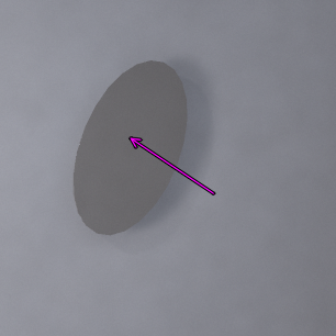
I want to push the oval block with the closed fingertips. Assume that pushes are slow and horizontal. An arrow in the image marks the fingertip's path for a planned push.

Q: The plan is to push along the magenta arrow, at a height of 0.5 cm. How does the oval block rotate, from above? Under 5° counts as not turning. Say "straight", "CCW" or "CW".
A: CCW
